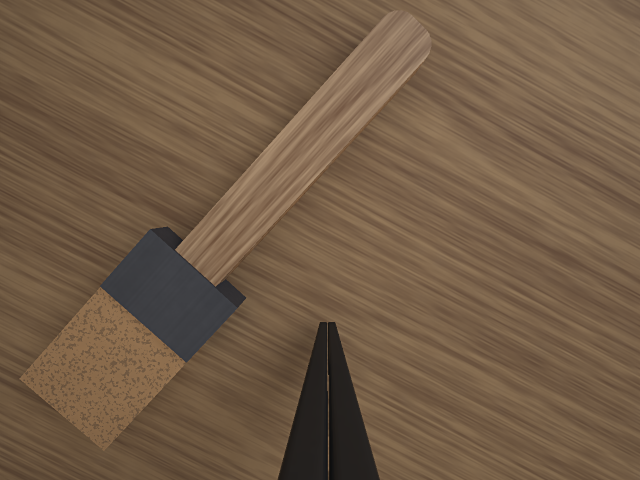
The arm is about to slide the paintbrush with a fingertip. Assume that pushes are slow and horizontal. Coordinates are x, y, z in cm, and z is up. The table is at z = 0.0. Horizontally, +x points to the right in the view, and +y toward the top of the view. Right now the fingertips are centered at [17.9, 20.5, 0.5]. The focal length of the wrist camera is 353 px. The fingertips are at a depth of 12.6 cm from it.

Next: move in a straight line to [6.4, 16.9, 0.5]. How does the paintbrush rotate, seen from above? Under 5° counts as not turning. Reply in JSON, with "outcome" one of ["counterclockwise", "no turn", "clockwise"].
{"outcome": "clockwise"}
